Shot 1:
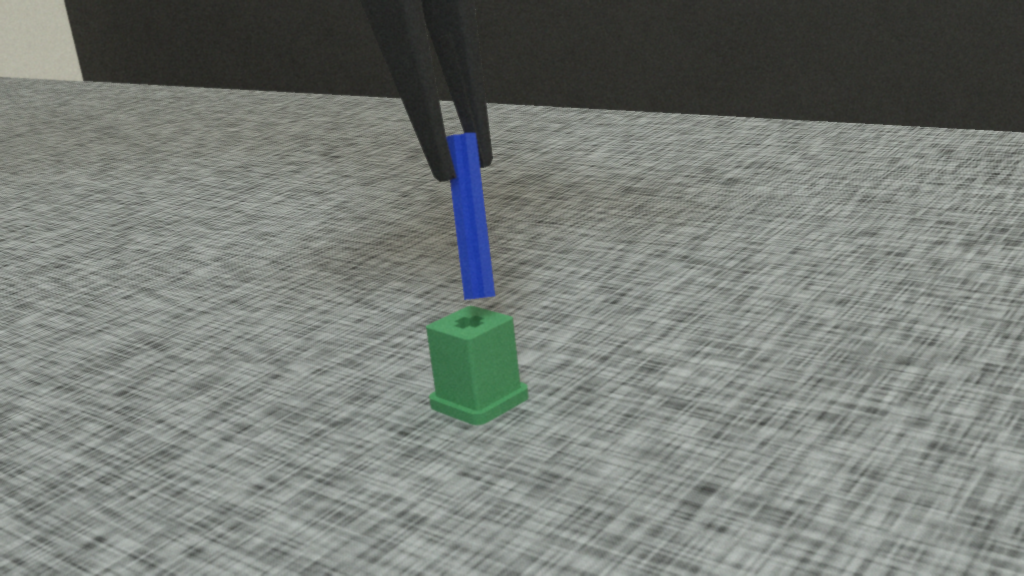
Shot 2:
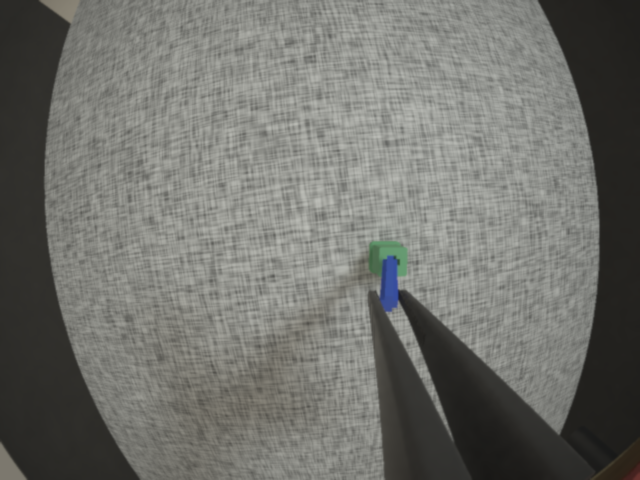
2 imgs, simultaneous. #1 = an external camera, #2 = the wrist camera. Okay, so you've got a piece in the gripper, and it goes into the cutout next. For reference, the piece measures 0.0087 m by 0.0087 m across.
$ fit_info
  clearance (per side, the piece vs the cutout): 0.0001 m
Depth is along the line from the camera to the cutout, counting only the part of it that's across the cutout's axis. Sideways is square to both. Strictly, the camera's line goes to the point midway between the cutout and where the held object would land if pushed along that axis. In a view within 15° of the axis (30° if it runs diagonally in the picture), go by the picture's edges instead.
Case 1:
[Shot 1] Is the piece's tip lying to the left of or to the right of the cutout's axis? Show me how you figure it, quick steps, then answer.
Leading end at (479, 298), cutout at (469, 322)
Gap along the axis ≈ 6.3 mm
Pushed straight in, it lands at (482, 318)
Its miss has a component of 13.4 px to the right
Scale that way ≈ 3.44 px/mm
Offset = 13.4 / 3.44 = 3.9 mm
So: Right
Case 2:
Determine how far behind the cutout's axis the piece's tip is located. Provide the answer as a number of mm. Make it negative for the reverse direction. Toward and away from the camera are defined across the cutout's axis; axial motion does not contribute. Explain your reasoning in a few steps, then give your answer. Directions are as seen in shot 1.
Shot 1: leading end at (479, 298), cutout at (469, 322)
Shot 2: leading end at (389, 262), cutout at (393, 262)
Let g be the gap along the axis, d the offset away from shot 1's camera, and s the offset to the right in shot 1
s ≈ 3.9 mm
In shot 1 it looks 6.5 mm out along the axis: 0.92 g + 0.38 d = 6.5
In shot 2 it looks 1.0 mm across the axis (down is positive): 0.98 d - 0.19 s = 1.0
Solving: g = 6.3 mm, d = 1.8 mm
So: 1.8
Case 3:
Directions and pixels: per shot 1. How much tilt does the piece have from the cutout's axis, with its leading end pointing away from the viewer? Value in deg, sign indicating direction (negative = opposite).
-21
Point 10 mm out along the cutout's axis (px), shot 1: (465, 290)
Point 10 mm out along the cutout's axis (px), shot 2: (397, 264)
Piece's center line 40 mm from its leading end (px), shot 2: (388, 295)
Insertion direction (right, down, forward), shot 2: [0.00, -0.08, 1.00]
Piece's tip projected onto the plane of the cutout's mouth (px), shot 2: (387, 260)
